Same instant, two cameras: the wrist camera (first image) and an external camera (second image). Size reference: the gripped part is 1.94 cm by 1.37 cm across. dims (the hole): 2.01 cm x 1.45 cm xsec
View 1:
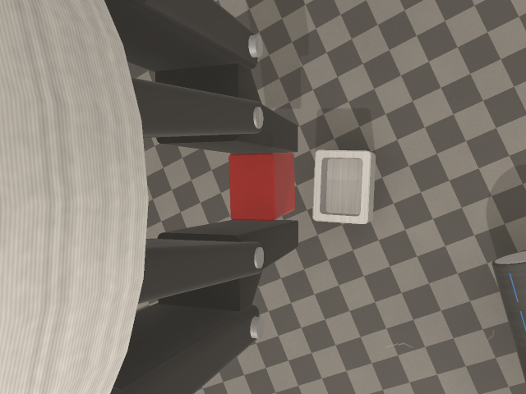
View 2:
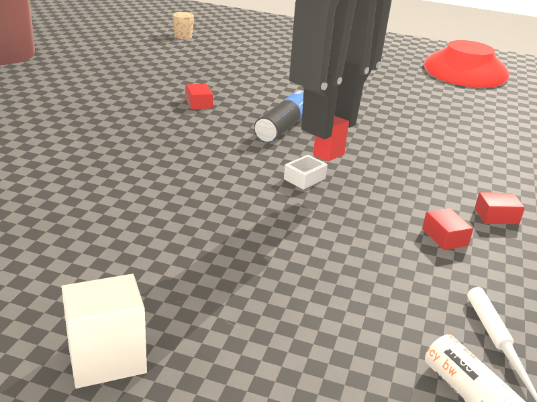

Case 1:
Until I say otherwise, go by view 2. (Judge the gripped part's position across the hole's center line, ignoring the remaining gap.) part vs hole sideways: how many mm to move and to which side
14.6 mm, left
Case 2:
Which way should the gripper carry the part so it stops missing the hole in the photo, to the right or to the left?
It should carry it to the left.
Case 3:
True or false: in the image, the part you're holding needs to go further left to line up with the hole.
True
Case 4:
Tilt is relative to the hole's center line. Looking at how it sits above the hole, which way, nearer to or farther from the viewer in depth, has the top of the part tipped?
Away from the viewer
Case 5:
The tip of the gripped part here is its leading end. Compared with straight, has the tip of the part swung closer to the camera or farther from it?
closer
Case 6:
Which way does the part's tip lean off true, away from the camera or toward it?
Toward
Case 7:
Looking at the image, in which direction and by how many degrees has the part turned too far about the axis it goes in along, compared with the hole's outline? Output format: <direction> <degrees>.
counterclockwise 3
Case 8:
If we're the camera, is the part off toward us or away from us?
toward us
